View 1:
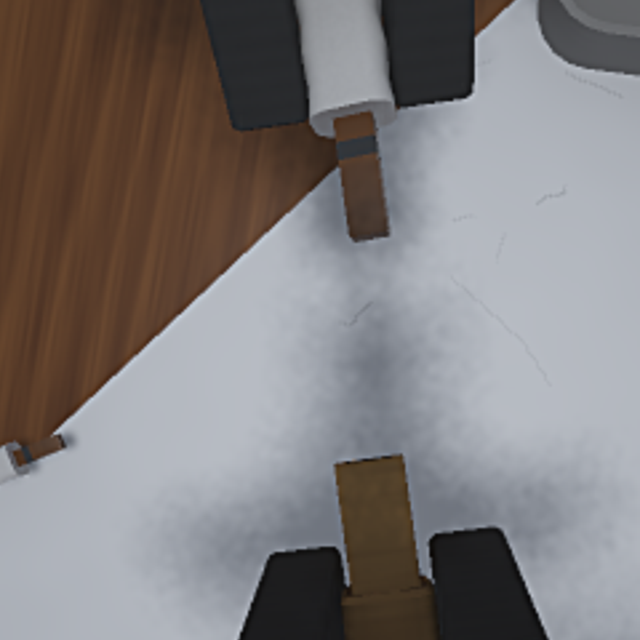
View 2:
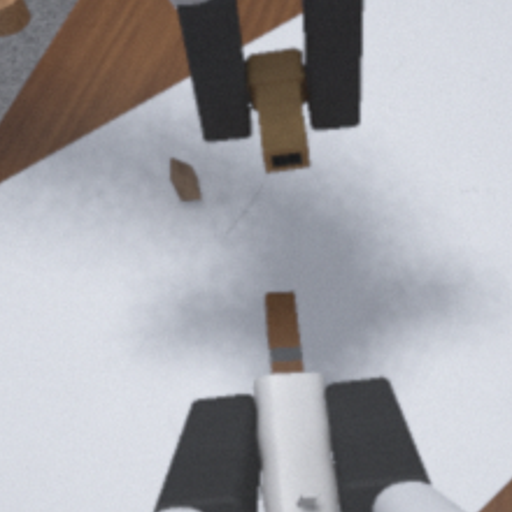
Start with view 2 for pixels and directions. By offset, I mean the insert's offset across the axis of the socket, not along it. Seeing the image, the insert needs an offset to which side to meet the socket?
The right
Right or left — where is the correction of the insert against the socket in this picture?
Right
